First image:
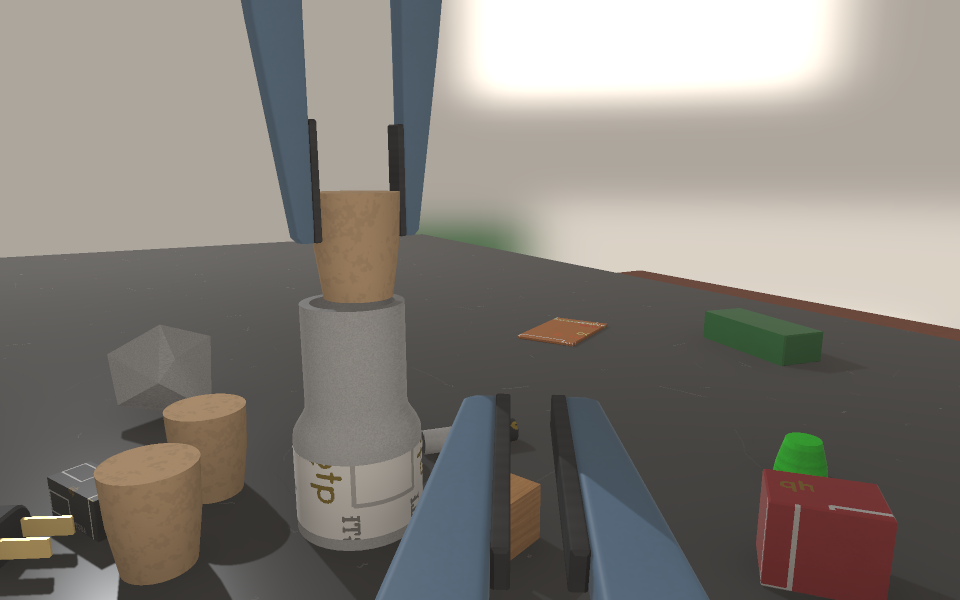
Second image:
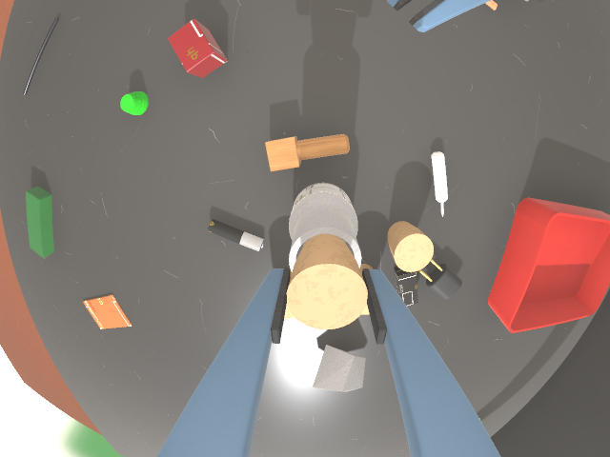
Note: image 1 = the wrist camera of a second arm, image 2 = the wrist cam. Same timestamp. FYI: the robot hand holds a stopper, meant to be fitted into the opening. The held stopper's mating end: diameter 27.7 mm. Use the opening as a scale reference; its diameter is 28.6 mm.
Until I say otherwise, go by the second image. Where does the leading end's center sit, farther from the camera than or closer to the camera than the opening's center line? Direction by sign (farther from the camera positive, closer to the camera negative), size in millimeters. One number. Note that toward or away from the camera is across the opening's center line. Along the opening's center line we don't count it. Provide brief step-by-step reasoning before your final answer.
The second image: leading end at [325, 256], opening at [325, 261]
The first image: leading end at [358, 296], opening at [352, 300]
Let g be the gap along the axis, d the offset away from the second image's camera, and s the offset to the right in the second image
s ≈ 0.0 mm
In the second image it looks -2.4 mm out along the axis: 0.47 g + 0.88 d = -2.4
In the first image it looks 1.5 mm out along the axis: 0.98 g + 0.16 d - 0.11 s = 1.5
Solving: g = 2.2 mm, d = -3.9 mm
Final answer: -3.9
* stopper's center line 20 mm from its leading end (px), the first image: [356, 236]
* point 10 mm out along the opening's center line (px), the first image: [351, 271]
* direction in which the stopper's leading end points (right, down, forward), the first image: [0.00, 0.98, 0.20]
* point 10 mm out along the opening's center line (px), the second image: [325, 271]
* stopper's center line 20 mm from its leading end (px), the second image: [326, 278]
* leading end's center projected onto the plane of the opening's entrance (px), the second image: [325, 254]
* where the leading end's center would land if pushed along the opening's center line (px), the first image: [358, 302]

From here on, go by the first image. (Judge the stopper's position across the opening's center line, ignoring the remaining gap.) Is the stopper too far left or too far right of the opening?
right
